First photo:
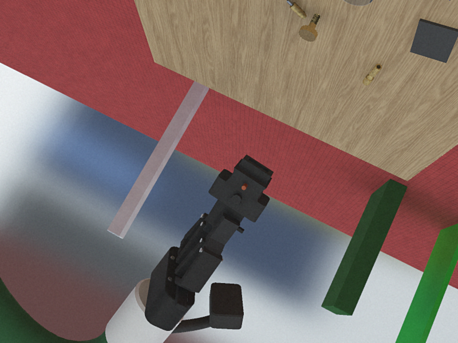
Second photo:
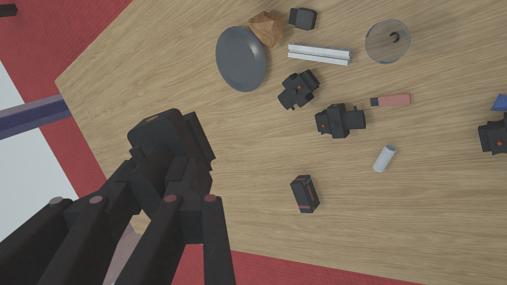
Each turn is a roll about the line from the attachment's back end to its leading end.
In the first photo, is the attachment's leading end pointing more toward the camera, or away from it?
Toward

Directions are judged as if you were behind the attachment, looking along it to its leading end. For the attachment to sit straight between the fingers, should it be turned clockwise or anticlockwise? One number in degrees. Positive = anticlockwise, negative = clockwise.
-19
